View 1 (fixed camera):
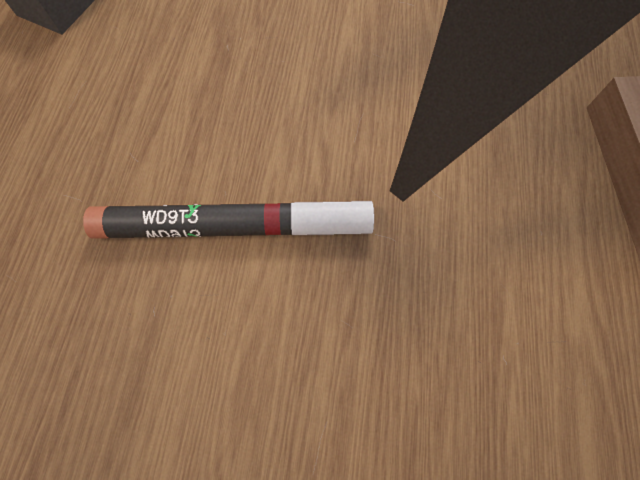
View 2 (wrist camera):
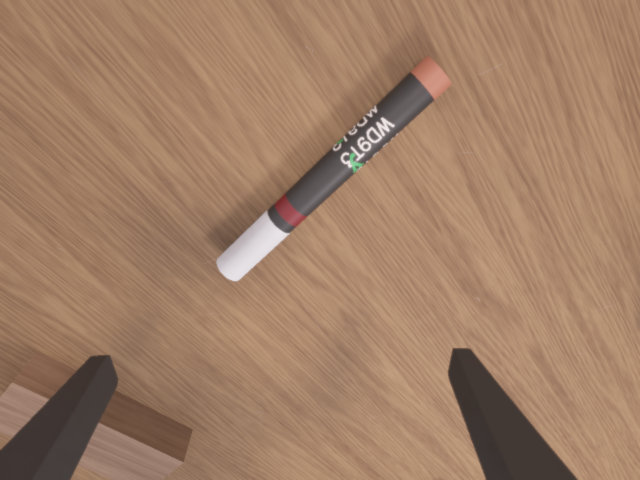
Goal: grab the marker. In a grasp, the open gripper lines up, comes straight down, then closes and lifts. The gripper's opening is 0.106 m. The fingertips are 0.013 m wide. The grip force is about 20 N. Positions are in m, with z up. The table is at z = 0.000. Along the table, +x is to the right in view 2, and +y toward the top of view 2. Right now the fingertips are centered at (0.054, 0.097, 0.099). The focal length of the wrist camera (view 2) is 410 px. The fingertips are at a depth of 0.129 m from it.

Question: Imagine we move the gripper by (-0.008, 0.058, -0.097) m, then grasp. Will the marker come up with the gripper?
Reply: No.

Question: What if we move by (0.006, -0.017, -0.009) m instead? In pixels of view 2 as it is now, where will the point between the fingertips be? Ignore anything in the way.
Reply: (304, 379)

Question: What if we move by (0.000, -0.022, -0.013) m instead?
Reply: (287, 381)

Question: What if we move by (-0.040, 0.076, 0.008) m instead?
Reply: (68, 129)
